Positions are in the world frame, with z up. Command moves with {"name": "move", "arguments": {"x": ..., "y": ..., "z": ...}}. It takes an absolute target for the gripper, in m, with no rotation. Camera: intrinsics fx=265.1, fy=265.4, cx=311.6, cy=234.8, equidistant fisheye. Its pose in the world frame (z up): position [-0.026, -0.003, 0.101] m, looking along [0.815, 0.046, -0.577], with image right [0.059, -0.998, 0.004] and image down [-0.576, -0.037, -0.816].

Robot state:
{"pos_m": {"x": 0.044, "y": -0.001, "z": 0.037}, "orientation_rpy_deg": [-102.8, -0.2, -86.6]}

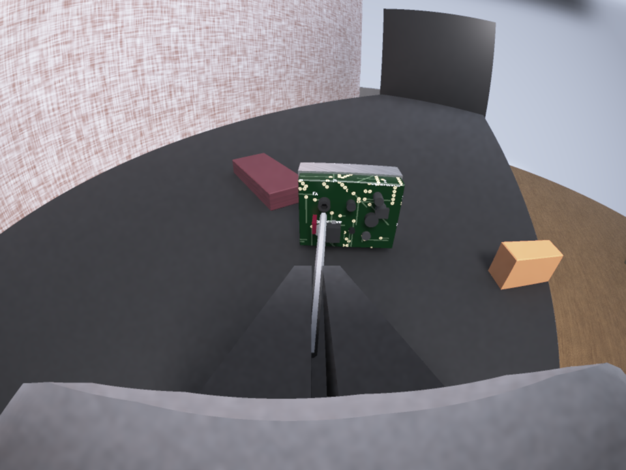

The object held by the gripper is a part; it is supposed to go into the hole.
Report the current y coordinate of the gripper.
-0.001
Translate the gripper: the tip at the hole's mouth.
{"name": "move", "arguments": {"x": 0.055, "y": -0.001, "z": 0.036}}
